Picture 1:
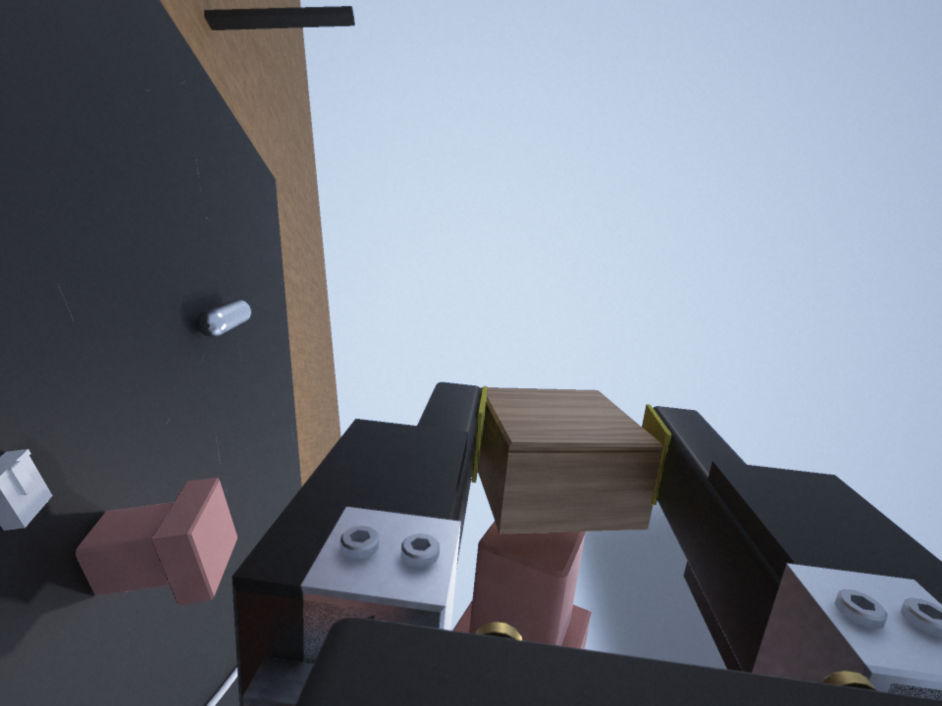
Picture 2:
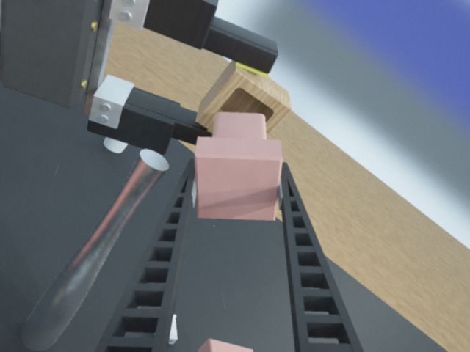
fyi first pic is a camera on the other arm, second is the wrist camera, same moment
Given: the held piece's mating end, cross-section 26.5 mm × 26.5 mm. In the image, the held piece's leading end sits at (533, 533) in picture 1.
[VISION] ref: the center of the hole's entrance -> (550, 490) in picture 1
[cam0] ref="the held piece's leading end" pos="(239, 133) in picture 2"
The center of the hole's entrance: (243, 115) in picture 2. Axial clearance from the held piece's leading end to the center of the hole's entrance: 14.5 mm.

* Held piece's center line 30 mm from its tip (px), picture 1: (522, 616)
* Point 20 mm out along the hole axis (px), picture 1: (542, 549)
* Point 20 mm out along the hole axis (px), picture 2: (242, 134)
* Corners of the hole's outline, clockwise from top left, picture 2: (238, 85), (276, 111), (247, 143), (211, 119)
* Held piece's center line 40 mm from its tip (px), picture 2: (237, 178)
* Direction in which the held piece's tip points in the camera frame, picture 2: [0.01, -0.60, 0.80]
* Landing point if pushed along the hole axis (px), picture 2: (240, 119)
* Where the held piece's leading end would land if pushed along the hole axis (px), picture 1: (539, 490)
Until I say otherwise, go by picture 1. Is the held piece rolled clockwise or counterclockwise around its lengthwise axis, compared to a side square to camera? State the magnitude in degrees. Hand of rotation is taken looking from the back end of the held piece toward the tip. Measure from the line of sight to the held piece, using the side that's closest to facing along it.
Counterclockwise, 13°
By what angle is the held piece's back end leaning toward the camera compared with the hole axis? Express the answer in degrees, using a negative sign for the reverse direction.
0
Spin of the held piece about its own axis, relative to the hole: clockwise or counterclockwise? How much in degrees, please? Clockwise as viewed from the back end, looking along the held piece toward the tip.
Counterclockwise, 35°
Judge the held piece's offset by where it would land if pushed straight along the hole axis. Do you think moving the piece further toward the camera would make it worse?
Yes
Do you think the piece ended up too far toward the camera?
Yes
